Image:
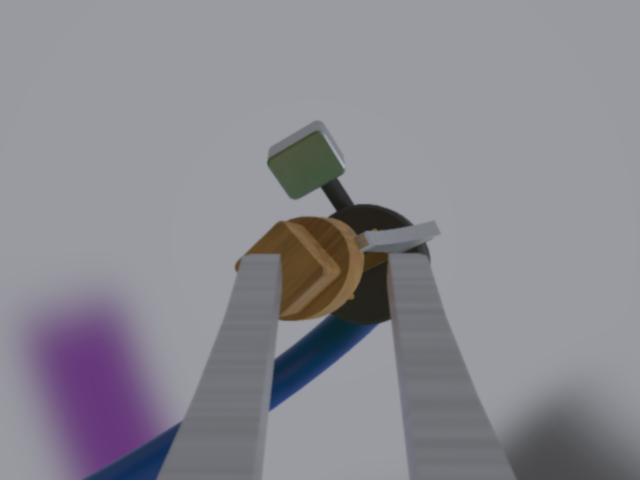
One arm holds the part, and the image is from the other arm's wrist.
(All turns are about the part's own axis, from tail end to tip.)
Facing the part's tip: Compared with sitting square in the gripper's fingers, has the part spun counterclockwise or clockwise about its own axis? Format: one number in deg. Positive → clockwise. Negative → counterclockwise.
-17
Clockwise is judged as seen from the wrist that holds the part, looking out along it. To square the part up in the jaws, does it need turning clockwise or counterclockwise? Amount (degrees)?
17° counterclockwise
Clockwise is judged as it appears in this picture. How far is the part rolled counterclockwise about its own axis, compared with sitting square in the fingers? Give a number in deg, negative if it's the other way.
17
